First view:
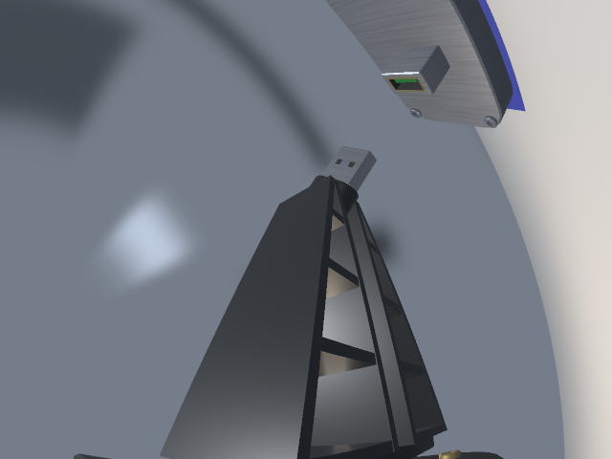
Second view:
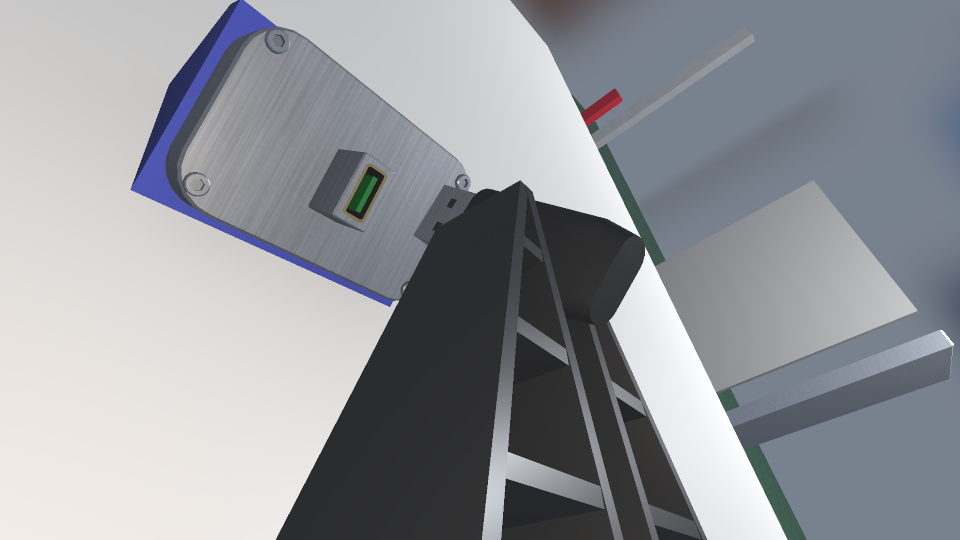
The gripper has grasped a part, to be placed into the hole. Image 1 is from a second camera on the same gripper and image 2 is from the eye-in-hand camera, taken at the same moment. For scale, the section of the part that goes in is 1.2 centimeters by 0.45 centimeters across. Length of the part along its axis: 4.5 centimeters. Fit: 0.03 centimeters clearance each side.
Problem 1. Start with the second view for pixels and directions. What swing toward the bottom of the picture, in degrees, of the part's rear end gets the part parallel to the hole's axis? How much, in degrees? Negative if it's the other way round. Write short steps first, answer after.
Tip at (435, 215)
30 mm back along its center line: (540, 252)
If it were straight, that would be at (544, 243)
The difference has a component of 10.0 px toward the bottom of the picture
At about 6.32 px/mm, that's 10.0 / 6.32 = 1.6 mm
Its rear end leans asin(1.6 / 30) = 3° that way, so its tip points toward the top of the picture
So: -3
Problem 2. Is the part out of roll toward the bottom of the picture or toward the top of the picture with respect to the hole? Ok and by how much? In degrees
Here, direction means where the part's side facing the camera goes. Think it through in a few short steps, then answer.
Across its tip, its midline runs from (420, 240) to (451, 190)
Matched to the hole, that would run from (421, 241) to (449, 189)
So it's rolled about 4° toward the top of the picture
So: Up, 4°
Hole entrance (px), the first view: (405, 84)
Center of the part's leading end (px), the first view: (359, 152)
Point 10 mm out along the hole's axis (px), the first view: (391, 105)
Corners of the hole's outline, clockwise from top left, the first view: (388, 79), (417, 78), (424, 90), (395, 89)
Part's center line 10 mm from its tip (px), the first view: (341, 179)
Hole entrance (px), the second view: (365, 193)
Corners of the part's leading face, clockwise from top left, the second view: (443, 184), (458, 196), (427, 245), (412, 234)
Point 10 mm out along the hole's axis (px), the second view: (386, 198)
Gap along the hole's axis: 30.0 mm
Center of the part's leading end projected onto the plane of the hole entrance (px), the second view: (365, 196)
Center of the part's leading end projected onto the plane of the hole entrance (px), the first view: (407, 83)
